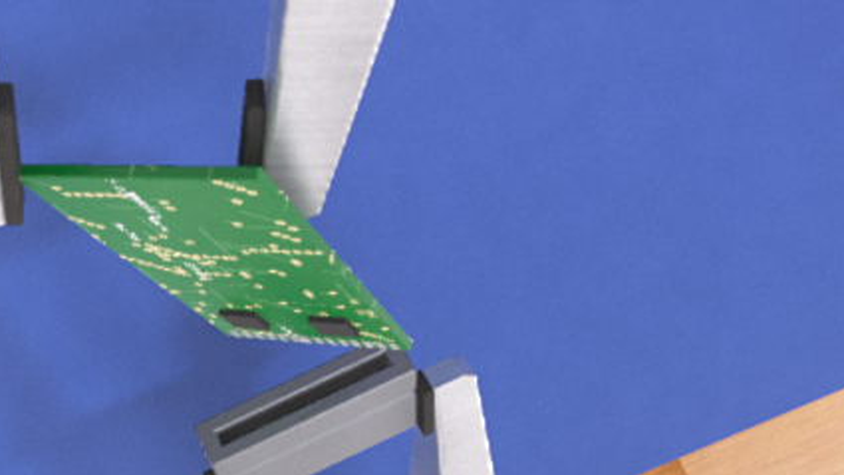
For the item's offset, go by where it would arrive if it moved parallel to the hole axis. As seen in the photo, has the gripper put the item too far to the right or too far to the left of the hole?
It has put it too far to the right.

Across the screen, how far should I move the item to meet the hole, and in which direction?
3.9 mm to the left

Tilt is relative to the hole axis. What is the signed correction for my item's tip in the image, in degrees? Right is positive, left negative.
-14.4°

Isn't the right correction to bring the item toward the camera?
Yes

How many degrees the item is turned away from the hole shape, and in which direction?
38.5° clockwise

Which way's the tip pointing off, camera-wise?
Away from the camera.

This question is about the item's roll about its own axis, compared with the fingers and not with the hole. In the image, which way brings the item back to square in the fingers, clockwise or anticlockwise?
anticlockwise

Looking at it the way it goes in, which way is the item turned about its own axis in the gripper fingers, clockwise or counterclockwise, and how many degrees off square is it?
12.5° clockwise

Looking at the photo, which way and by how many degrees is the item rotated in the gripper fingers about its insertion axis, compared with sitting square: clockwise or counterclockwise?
clockwise, 12.5°
